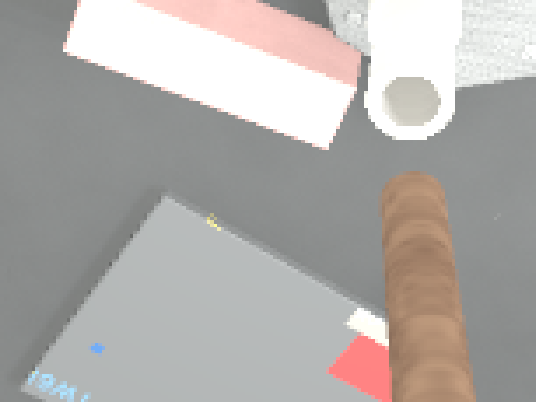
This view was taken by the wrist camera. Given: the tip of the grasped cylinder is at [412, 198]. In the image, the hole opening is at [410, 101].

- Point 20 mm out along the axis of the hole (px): [407, 154]
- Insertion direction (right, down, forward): [-0.03, -0.43, 0.90]

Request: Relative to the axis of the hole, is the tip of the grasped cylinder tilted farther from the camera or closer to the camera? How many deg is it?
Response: Closer, 1 degree

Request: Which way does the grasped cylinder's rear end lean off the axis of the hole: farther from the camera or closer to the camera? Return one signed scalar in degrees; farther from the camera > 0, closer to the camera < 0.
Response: 1
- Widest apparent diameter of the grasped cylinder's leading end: 65 px
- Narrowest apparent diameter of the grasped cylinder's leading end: 53 px

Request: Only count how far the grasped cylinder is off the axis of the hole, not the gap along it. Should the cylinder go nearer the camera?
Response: Yes
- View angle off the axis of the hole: 29 degrees

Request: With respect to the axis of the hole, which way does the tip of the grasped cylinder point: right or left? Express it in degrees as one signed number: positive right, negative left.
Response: -5

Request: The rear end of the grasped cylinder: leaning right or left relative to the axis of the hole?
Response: Right
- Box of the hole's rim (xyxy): [379, 74, 441, 128]
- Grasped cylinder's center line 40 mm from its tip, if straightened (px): [406, 352]
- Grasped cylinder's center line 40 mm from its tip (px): [429, 355]
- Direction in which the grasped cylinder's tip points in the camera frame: [-0.11, -0.45, 0.89]
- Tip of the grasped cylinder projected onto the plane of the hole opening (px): [415, 131]
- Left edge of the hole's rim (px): [379, 100]
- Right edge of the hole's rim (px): [441, 103]
